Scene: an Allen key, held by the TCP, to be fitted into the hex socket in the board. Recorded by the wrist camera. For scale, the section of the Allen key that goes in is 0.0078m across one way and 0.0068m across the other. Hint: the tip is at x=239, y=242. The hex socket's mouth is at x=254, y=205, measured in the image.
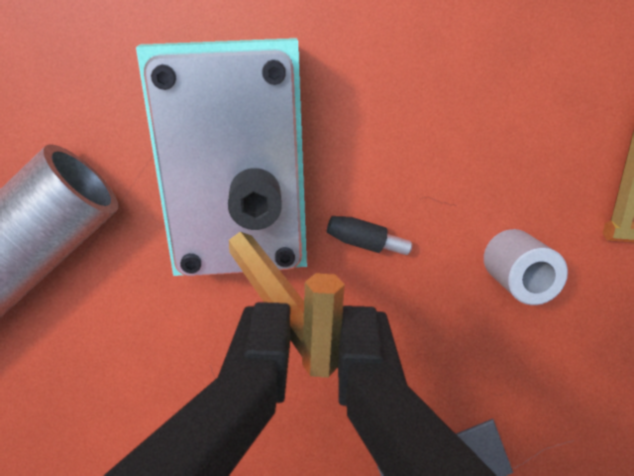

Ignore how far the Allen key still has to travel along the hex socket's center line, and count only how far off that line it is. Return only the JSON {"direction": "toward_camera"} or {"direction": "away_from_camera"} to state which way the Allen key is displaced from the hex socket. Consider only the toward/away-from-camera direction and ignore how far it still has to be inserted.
{"direction": "away_from_camera"}
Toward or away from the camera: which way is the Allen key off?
Away from the camera
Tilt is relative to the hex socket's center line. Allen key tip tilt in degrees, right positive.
-22
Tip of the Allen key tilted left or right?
Left
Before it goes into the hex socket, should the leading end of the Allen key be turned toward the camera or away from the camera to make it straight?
away
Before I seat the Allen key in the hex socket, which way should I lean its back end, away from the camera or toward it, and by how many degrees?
Toward the camera, by 2 degrees.
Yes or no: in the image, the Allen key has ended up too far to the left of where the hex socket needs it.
Yes
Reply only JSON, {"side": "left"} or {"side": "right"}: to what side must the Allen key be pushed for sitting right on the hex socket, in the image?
{"side": "right"}
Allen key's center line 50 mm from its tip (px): x=321, y=352
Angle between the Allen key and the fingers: 28°
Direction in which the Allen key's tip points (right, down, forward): [-0.45, -0.45, 0.77]
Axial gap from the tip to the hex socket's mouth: 6.8 mm
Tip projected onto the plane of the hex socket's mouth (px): x=240, y=232
